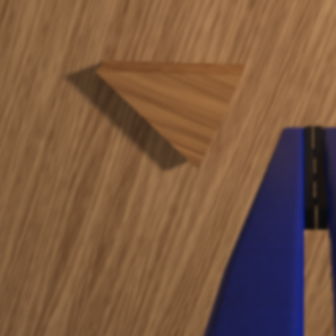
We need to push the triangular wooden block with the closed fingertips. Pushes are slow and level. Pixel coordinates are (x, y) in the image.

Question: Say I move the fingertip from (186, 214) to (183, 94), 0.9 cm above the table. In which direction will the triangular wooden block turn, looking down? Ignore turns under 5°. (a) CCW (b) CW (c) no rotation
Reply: a
